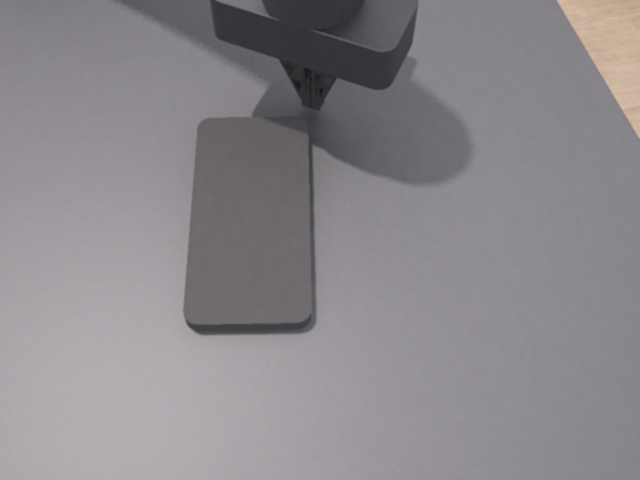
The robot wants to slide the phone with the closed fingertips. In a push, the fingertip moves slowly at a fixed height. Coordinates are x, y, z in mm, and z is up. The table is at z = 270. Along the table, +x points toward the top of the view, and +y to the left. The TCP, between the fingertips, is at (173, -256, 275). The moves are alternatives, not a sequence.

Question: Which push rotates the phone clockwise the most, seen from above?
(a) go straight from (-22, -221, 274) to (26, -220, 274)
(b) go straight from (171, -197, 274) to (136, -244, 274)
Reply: (b)

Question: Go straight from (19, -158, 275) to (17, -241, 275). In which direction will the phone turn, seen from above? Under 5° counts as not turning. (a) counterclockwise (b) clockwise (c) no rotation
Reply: a

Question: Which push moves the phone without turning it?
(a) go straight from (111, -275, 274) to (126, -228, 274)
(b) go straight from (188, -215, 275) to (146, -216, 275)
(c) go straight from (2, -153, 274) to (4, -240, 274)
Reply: (b)

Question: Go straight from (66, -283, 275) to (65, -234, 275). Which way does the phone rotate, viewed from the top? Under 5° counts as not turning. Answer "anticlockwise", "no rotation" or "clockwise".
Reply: clockwise

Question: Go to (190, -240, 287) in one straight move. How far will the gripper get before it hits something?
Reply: All the way

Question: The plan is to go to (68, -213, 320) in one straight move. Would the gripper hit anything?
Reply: No.

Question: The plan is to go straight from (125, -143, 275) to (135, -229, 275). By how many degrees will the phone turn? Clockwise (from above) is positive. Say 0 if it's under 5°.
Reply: 32

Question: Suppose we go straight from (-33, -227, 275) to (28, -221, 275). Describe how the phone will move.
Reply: It slides along with almost no turn.

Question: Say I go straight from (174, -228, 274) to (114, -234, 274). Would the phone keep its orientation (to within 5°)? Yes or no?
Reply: No

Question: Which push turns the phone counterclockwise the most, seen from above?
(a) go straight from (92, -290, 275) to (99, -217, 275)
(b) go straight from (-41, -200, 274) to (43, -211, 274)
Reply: (a)

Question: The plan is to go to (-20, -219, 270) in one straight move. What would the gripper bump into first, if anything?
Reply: The phone

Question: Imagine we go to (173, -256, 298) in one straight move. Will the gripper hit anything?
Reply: No.
